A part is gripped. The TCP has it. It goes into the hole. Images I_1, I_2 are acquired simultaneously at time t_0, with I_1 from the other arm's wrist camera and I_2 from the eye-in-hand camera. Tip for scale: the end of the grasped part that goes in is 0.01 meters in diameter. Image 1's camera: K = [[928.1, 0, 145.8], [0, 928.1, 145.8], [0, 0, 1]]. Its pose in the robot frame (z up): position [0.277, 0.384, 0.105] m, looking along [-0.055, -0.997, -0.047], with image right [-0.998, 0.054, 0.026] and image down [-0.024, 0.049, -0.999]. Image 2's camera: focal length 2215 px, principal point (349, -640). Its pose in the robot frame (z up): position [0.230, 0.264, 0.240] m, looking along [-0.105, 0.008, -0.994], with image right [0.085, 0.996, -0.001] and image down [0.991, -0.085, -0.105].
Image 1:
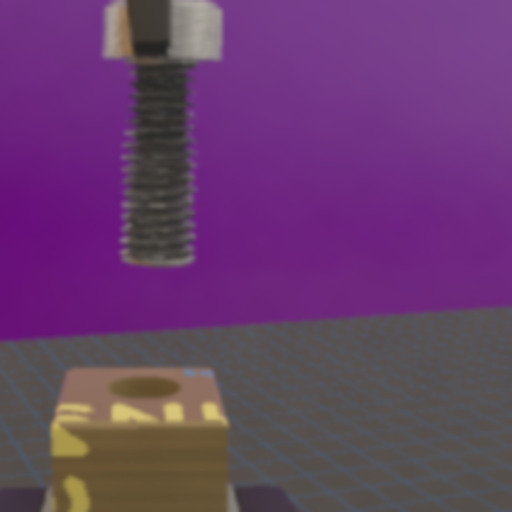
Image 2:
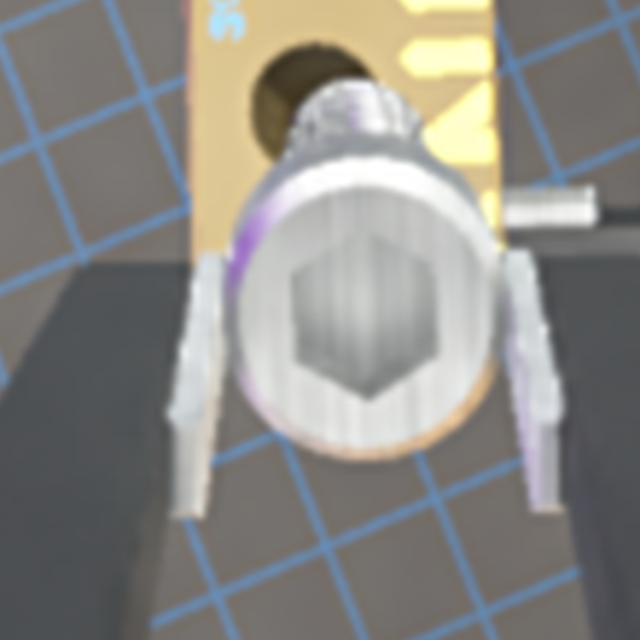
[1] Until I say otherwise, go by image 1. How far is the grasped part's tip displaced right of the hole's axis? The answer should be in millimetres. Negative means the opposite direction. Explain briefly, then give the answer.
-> Tip at (157, 260), hole at (144, 387)
Gap along the axis ≈ 18.1 mm
Pushed straight in, it lands at (157, 394)
Its miss has a component of 13.2 px right
Scale that way ≈ 7.38 px/mm
Offset = 13.2 / 7.38 = 1.8 mm
So: 1.8
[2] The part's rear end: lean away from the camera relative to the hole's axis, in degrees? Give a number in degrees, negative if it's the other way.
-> -1
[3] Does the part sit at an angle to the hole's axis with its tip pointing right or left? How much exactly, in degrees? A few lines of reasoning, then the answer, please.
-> Tip at (157, 260)
20 mm back along its center line: (160, 109)
If it were straight, that would be at (156, 109)
The difference has a component of 3.9 px right
At about 7.59 px/mm, that's 3.9 / 7.59 = 0.5 mm
Its rear end leans asin(0.5 / 20) = 1° that way, so its tip points left
So: 1 deg left
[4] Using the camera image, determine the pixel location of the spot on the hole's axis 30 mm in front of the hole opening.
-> (143, 169)
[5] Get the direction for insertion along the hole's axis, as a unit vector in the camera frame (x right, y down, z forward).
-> [0.00, 1.00, 0.05]
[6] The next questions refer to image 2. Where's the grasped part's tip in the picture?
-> (357, 151)
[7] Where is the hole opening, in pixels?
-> (315, 110)
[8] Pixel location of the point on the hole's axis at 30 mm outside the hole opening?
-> (307, 235)
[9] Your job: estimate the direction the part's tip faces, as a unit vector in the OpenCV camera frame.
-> [-0.01, 0.10, 0.99]
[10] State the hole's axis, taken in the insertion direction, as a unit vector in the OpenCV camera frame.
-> [0.00, 0.07, 1.00]
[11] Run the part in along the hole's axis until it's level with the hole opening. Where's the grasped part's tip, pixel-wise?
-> (357, 85)
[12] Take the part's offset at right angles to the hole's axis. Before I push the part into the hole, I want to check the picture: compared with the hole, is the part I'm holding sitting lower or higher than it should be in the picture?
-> higher
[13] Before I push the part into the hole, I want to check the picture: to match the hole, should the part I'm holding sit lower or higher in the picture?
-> lower
